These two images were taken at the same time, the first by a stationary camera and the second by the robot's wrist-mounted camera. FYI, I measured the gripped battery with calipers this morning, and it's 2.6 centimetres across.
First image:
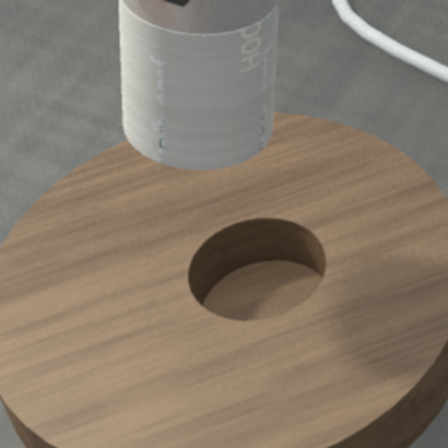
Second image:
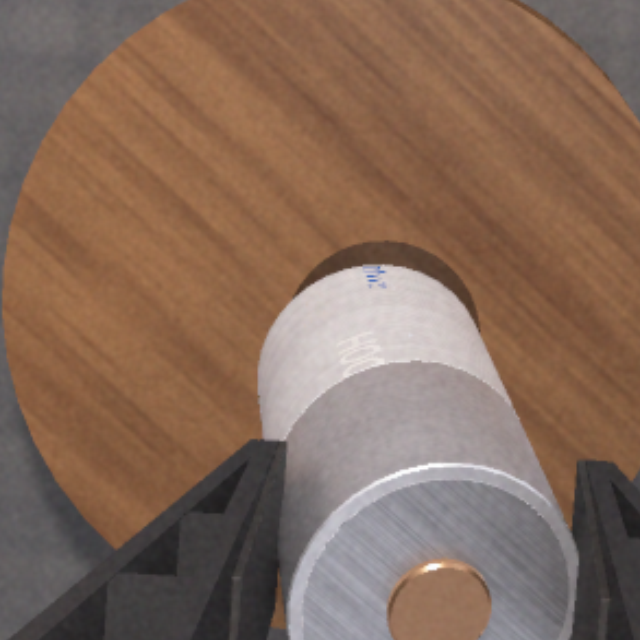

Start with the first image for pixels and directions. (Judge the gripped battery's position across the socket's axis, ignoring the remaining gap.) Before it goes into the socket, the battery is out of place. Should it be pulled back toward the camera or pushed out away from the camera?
Pulled back
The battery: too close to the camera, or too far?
Too far
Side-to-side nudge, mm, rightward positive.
4.0 mm
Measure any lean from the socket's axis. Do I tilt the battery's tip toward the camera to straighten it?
No.
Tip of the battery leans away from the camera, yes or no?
No
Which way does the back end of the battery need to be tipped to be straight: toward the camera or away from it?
The back end needs to be tipped toward the camera.
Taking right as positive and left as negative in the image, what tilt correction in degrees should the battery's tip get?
11.8°
